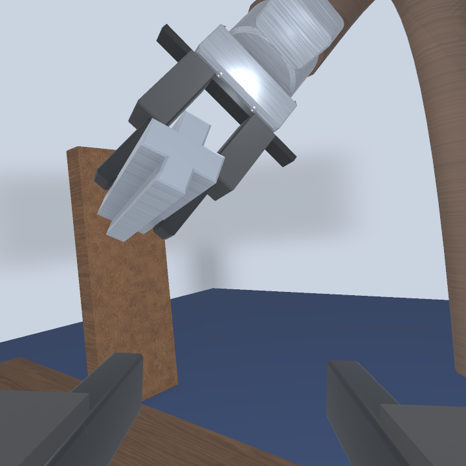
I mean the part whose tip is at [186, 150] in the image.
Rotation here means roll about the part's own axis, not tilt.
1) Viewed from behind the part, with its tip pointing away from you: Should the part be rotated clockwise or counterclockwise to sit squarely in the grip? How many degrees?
18 degrees counterclockwise

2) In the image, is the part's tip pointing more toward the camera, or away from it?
toward

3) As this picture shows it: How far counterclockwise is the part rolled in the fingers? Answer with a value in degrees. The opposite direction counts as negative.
18

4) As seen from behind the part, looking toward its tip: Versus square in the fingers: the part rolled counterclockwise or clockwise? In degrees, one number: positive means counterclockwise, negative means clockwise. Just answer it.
-18
